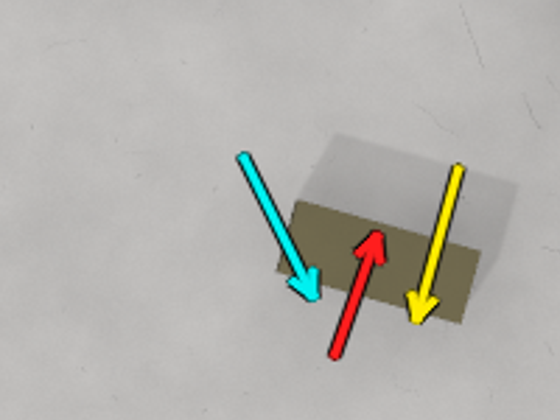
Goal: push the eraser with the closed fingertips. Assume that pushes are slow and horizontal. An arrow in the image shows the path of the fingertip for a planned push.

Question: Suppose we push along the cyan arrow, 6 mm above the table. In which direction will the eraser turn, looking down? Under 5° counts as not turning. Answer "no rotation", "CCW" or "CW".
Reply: CCW
